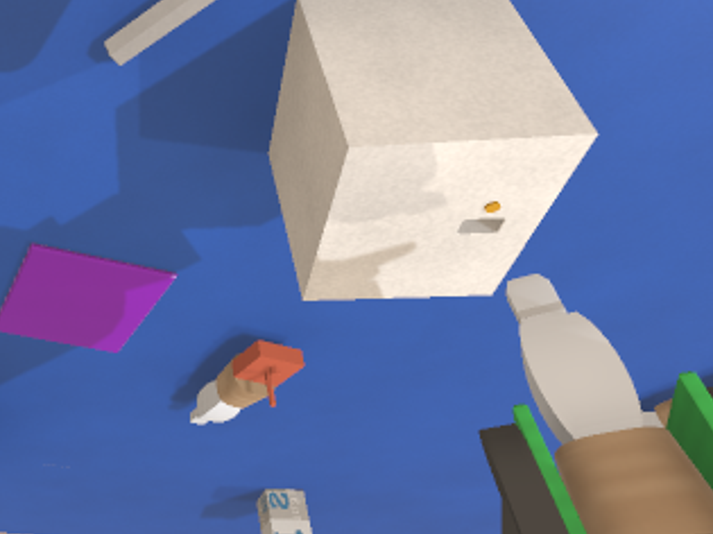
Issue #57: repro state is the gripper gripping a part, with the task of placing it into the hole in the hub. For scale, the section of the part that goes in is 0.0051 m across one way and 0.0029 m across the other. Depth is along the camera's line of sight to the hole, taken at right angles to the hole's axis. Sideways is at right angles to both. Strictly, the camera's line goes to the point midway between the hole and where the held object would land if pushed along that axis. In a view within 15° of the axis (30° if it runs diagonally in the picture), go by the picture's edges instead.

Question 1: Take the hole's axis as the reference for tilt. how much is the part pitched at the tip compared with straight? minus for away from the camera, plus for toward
+2°
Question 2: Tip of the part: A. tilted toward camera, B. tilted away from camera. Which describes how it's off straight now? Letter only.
A
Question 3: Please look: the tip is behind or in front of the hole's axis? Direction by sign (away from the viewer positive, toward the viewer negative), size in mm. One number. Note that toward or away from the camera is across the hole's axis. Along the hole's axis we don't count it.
-2.6
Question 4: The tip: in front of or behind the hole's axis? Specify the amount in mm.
2.6 mm in front
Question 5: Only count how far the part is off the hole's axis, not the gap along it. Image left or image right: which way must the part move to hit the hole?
Image left
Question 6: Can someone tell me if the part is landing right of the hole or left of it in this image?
It's landing right of it.
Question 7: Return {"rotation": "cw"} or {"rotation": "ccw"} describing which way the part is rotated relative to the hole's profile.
{"rotation": "ccw"}
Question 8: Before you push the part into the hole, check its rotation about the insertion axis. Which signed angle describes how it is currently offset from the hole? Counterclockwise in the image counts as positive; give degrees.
+23°
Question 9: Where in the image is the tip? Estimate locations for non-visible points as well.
(522, 280)
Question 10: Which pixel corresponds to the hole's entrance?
(480, 226)
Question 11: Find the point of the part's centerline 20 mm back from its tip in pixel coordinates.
(596, 421)
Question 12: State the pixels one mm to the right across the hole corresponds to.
7.7
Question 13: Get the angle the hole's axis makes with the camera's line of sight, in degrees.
56
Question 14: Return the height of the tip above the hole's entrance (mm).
12.0
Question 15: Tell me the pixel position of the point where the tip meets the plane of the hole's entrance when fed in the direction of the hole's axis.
(490, 212)
